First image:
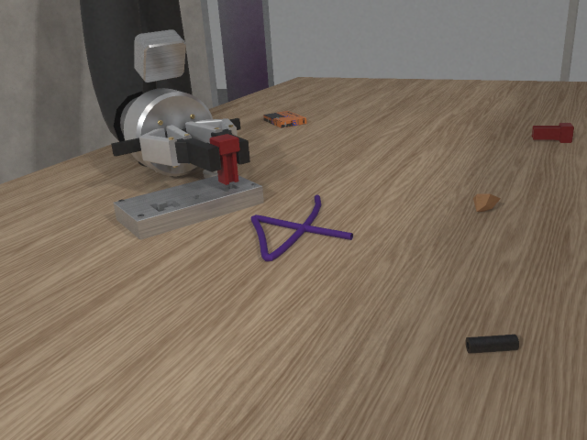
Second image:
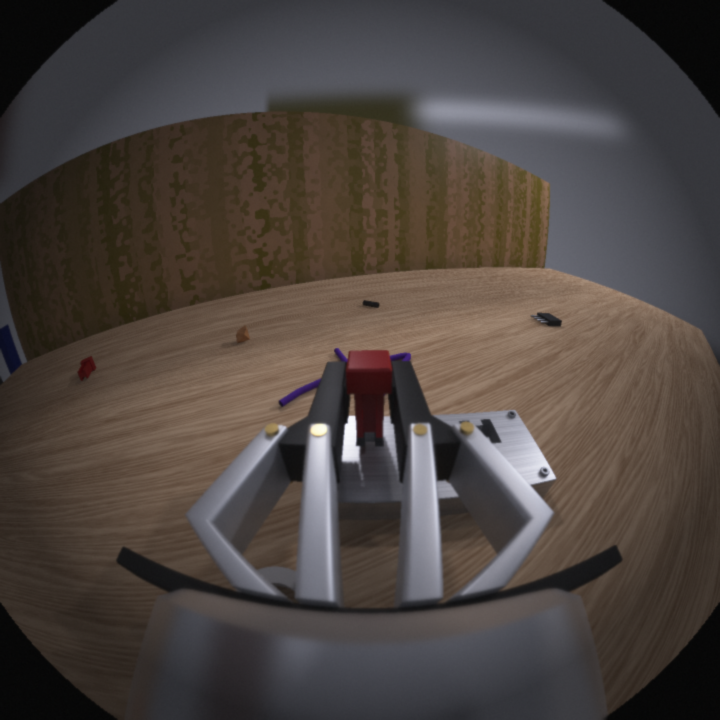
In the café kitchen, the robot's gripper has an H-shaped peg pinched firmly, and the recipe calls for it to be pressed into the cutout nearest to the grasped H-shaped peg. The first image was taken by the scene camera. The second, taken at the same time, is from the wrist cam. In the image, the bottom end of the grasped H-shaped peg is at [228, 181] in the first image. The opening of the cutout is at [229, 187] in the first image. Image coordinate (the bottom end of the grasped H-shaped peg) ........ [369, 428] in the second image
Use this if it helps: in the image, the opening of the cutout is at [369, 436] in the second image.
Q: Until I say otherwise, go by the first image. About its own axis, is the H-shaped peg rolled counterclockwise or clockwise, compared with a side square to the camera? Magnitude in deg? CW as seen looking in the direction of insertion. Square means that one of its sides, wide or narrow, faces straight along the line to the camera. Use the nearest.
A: Can't tell exactly from this view: somewhere between 1 deg counterclockwise and 32 deg counterclockwise. I'd look again from closer, or from another side.
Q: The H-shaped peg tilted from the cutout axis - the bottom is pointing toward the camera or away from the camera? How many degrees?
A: 0 deg
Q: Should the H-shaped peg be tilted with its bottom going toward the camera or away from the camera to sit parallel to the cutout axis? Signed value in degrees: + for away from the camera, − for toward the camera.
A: 0
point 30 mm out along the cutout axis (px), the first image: [225, 154]
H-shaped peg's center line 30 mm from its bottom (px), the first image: [225, 148]
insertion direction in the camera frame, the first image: [0.06, 0.92, 0.39]
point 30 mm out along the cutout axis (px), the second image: [369, 389]
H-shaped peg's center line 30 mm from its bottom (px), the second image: [369, 378]
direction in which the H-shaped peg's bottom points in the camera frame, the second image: [0.03, 0.88, 0.47]
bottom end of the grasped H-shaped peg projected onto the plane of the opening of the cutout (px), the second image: [369, 436]
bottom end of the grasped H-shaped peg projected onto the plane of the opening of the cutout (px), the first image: [229, 187]
